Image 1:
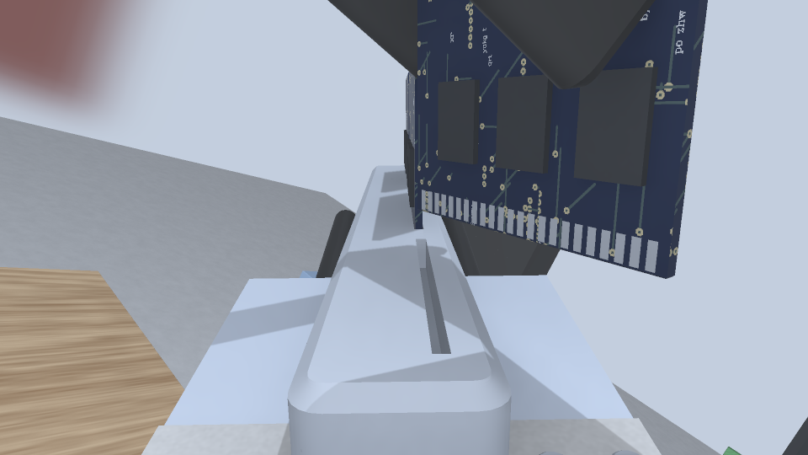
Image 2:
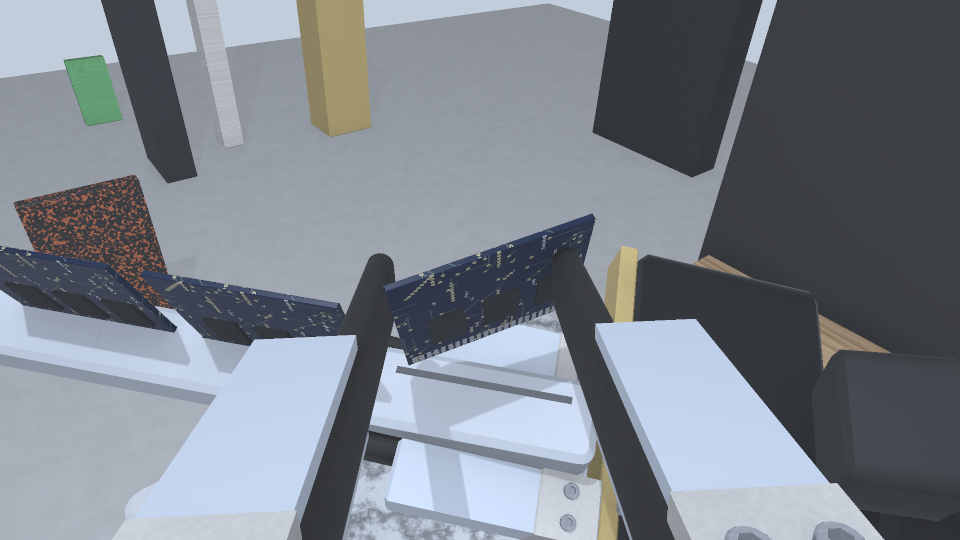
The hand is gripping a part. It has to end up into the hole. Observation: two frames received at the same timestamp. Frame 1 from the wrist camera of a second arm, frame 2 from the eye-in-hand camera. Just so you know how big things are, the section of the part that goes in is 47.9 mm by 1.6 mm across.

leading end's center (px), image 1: x=514, y=235
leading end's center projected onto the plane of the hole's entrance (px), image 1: x=512, y=278
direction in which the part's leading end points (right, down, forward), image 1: [0.01, 0.97, 0.23]
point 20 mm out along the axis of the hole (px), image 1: x=428, y=145
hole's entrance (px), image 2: x=482, y=384
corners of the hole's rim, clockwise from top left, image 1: x=415, y=239, x=425, y=238, x=451, y=353, x=432, y=353
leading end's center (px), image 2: x=491, y=331

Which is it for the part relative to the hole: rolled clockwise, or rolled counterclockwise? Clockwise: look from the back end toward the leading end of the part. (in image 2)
counterclockwise

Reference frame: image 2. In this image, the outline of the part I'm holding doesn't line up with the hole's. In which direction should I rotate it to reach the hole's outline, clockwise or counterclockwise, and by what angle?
Clockwise, 33°.
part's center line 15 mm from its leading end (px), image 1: x=518, y=132

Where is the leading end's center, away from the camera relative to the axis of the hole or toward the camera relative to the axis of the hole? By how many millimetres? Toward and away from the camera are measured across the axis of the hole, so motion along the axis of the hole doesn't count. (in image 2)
13 mm away

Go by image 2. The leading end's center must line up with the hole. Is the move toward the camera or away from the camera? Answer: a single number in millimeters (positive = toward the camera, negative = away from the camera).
+13
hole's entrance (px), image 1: x=428, y=278
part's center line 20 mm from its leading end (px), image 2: x=492, y=298
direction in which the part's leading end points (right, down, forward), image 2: [0.01, 0.50, 0.87]
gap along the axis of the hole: 7 mm

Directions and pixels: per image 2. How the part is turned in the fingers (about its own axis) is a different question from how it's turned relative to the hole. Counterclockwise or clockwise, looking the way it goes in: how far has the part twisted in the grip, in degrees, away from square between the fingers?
counterclockwise, 19 degrees

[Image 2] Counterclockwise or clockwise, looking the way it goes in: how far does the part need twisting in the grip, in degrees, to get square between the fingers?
clockwise, 19 degrees
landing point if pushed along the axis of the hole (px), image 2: x=491, y=341
